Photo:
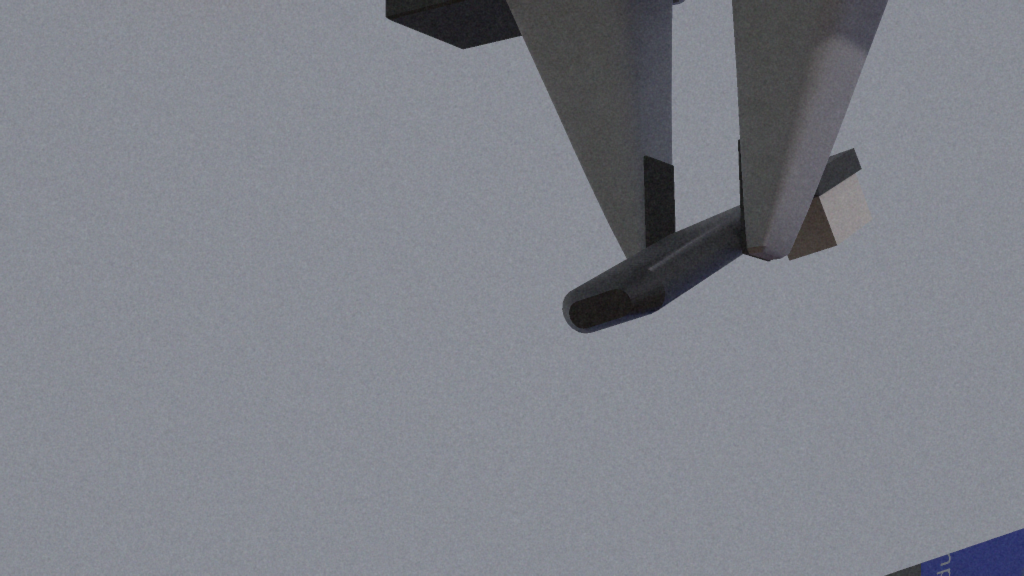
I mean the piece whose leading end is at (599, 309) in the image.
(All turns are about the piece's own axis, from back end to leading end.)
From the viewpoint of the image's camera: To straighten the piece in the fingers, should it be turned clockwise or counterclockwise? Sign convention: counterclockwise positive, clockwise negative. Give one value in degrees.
-9.2
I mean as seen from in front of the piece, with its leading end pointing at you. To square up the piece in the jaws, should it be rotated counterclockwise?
no
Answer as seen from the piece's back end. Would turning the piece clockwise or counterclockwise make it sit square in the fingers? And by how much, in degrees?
counterclockwise, 9.2°
